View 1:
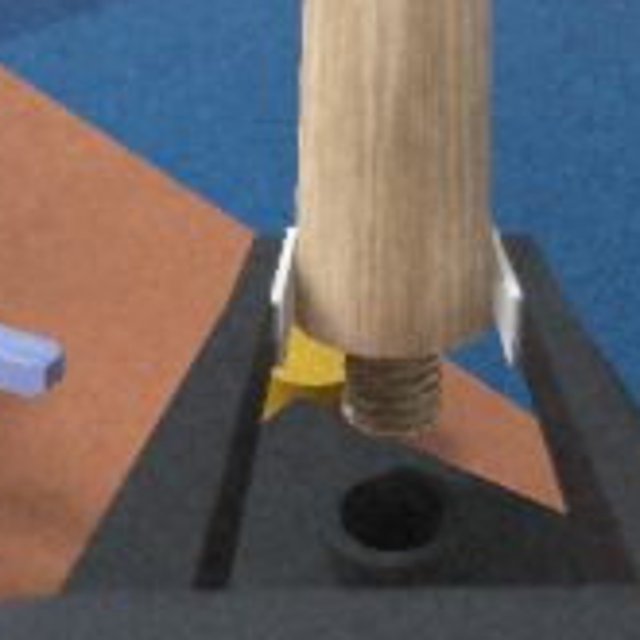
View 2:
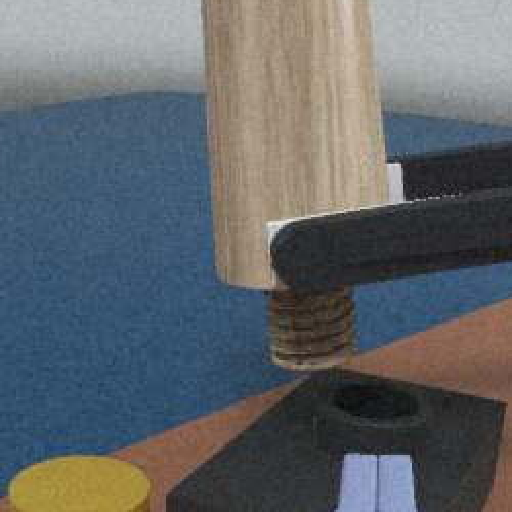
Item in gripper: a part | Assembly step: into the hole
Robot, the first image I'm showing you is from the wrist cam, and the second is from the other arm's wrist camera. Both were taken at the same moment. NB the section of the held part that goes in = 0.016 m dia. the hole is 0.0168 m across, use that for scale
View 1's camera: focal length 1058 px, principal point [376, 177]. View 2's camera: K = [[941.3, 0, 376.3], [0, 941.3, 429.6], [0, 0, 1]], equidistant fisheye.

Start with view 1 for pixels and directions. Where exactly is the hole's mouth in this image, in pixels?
[393, 511]
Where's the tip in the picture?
[391, 414]
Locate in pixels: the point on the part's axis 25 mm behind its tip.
[393, 267]
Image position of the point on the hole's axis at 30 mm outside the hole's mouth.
[393, 347]
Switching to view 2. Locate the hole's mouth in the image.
[374, 401]
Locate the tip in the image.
[314, 355]
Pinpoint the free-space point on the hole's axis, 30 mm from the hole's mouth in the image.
[391, 242]
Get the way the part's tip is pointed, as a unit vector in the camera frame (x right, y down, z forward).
[0.06, 0.90, 0.43]
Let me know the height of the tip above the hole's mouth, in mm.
9
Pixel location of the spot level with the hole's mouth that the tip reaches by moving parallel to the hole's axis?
[311, 403]
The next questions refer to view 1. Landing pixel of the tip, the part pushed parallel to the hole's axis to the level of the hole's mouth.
[391, 459]
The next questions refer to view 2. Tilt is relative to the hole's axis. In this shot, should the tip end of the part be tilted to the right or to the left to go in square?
It should be tilted to the left.
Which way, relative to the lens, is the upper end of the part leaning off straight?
Toward the lens
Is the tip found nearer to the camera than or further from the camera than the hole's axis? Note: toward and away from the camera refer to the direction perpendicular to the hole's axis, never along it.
Nearer
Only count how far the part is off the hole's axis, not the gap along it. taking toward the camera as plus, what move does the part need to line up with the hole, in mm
-4 mm
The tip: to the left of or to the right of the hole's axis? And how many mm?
12 mm left
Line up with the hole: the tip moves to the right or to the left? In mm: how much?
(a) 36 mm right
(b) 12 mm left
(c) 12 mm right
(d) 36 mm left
c
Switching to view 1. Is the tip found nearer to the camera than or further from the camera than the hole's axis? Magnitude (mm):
12 mm further
